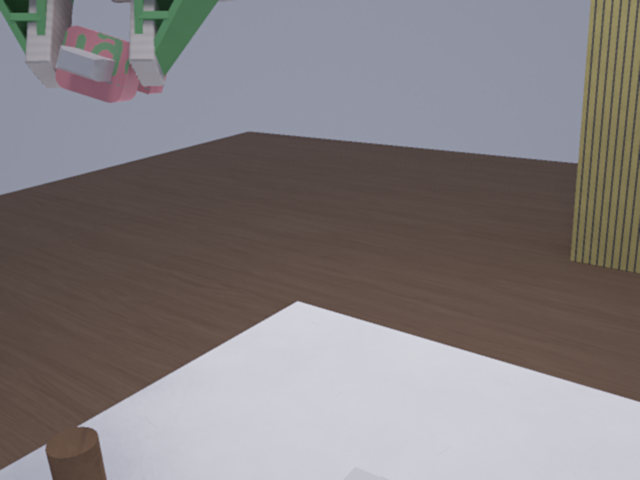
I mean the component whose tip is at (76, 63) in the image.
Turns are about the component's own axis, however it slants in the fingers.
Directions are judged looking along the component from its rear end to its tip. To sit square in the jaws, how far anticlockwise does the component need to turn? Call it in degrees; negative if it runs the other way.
-19
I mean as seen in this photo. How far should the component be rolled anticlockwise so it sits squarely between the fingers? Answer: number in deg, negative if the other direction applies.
+19
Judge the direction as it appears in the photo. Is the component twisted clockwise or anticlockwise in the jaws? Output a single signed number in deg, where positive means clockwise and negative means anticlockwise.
+19
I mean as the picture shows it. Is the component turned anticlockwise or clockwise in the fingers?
clockwise
